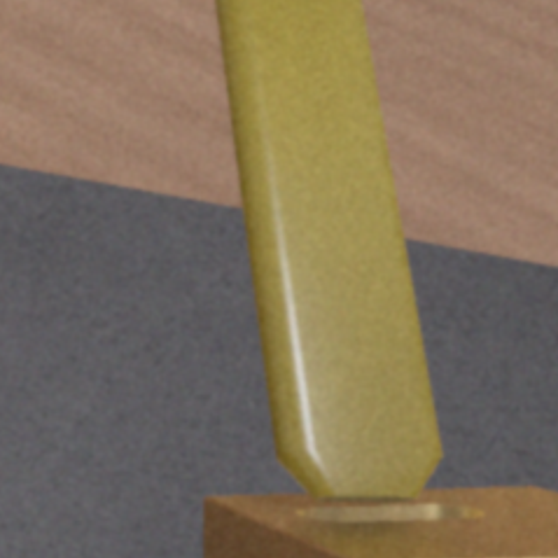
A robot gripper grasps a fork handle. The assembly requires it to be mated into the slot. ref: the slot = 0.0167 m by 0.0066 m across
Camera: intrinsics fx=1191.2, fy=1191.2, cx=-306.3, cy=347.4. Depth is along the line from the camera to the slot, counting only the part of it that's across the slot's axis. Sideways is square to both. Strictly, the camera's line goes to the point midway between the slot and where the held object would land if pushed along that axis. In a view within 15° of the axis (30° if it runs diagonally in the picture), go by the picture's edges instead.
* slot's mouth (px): [390, 512]
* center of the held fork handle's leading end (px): [364, 499]
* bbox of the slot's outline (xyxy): [299, 504, 485, 521]
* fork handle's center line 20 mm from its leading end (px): [333, 299]
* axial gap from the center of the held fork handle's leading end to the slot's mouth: 1.6 mm
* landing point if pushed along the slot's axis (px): [364, 515]
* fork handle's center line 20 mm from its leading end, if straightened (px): [364, 285]

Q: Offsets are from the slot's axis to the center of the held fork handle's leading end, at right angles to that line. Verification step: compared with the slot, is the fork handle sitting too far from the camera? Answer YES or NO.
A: NO

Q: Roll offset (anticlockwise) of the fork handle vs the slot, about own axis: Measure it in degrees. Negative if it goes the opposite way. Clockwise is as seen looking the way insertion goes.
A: 0

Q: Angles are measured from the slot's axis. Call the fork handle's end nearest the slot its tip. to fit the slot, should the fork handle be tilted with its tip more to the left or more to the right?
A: left

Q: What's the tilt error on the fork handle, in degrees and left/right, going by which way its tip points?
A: 8° right

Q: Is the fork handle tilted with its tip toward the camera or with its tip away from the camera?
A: It's tilted 20° with its tip toward the camera.

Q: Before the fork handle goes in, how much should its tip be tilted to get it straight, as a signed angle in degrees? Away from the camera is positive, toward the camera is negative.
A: +20°

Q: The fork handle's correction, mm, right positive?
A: 2.1 mm

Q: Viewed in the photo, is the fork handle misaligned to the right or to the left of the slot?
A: Left
